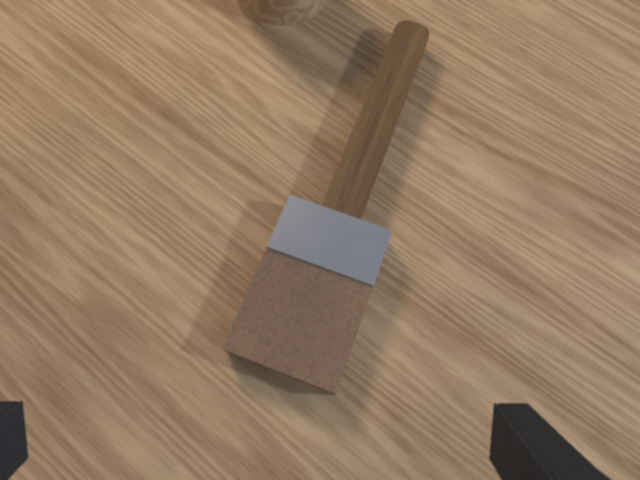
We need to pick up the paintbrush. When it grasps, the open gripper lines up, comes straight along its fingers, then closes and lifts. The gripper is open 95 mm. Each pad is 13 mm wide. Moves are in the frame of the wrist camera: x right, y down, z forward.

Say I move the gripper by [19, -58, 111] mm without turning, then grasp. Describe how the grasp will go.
It slips out of the fingers as they lift.

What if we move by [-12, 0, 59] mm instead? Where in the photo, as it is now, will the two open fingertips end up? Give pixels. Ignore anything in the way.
[103, 355] and [389, 357]
